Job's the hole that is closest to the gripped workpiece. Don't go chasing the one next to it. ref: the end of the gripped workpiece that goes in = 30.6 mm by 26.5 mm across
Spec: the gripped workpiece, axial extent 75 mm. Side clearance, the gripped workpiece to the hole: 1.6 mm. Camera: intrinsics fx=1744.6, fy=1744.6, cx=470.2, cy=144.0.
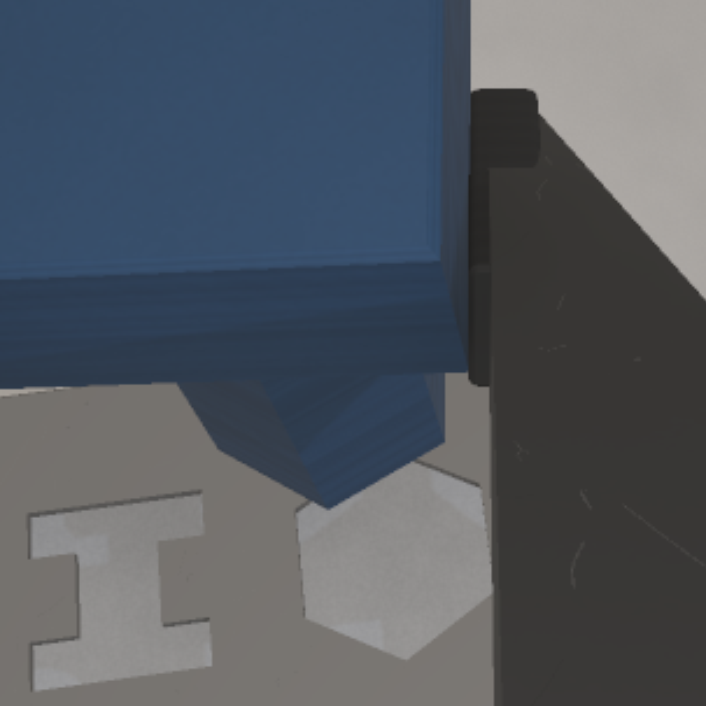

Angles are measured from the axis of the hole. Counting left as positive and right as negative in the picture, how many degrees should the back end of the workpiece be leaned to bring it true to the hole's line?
-3°

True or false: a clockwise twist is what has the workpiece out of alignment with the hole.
True

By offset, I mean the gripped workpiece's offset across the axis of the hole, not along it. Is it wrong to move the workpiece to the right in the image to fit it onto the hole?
No

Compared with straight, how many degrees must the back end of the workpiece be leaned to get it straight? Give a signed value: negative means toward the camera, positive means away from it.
-4°
